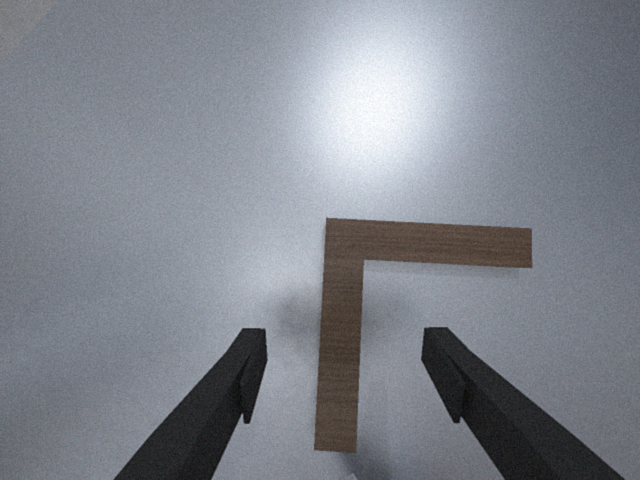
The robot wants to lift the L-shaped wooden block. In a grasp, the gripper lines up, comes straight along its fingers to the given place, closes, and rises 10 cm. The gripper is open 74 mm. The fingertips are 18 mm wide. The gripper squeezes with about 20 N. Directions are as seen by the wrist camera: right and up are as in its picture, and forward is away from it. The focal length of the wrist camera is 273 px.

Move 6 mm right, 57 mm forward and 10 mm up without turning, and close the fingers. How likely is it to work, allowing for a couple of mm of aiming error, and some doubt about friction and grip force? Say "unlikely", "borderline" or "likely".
borderline

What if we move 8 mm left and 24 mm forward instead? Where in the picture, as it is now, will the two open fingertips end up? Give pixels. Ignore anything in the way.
(261, 328) and (392, 327)

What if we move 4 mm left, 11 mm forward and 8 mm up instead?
(262, 321) and (406, 320)

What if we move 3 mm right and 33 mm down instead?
(273, 413) and (428, 413)

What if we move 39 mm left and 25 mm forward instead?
(206, 327) and (337, 327)

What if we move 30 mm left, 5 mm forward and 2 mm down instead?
(207, 343) and (356, 343)

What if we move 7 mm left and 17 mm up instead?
(253, 309) and (407, 308)

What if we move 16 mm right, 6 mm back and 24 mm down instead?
(298, 402) and (461, 402)

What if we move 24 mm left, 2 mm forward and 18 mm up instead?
(219, 305) and (371, 304)
